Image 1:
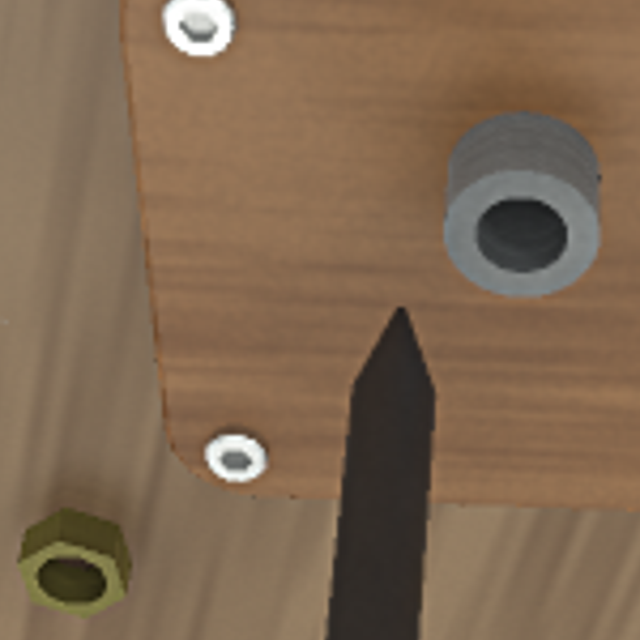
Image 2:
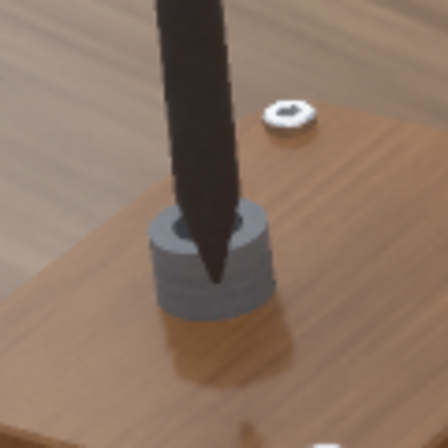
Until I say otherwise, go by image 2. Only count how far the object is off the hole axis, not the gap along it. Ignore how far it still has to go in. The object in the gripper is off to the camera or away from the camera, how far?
To the camera, 10.5 mm.
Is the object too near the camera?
Yes
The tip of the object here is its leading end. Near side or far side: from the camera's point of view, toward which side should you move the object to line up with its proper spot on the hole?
Far side
